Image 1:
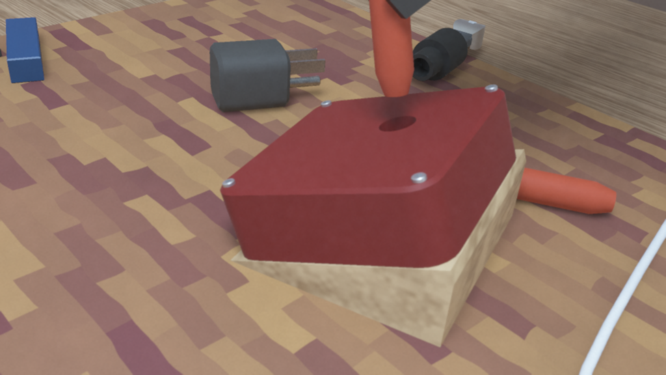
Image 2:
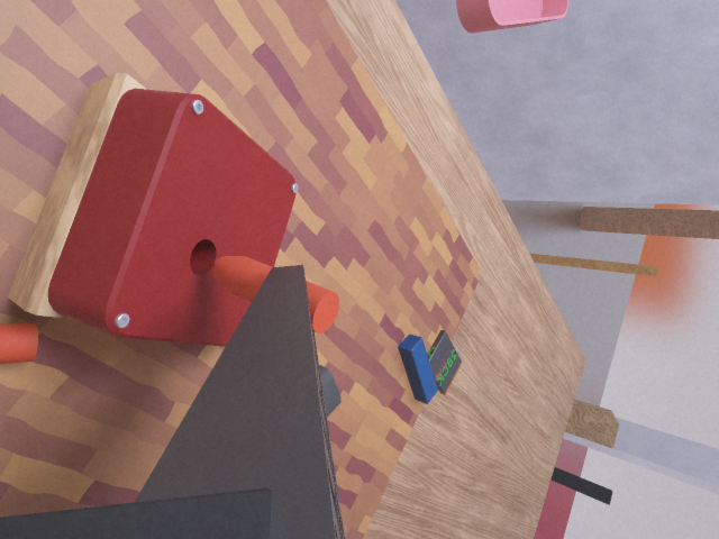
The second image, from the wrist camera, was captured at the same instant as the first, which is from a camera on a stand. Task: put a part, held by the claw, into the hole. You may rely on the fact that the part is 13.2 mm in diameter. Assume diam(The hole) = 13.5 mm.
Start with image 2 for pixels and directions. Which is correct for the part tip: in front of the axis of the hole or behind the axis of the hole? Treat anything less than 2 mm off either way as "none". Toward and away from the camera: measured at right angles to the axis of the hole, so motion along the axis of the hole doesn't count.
none
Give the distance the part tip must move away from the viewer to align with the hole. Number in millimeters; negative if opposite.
1.4
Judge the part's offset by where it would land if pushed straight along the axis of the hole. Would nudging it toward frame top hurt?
No
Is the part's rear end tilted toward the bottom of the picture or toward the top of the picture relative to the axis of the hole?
down
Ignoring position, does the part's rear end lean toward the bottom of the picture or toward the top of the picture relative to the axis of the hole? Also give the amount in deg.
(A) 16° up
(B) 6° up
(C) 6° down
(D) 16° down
C
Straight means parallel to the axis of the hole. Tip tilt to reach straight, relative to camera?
7° toward the camera.
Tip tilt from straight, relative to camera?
7° away from the camera.
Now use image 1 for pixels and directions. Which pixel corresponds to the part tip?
(396, 93)
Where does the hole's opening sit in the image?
(397, 123)
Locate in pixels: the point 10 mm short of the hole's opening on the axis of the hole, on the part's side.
(390, 96)
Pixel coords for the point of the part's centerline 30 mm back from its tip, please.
(389, 5)
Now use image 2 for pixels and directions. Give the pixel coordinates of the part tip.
(222, 267)
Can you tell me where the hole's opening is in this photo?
(203, 257)
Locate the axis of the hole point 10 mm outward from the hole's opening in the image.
(226, 263)
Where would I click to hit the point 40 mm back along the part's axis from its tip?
(313, 306)
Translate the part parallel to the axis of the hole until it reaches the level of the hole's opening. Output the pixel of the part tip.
(199, 261)
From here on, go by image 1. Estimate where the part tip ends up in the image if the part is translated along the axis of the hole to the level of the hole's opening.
(402, 121)
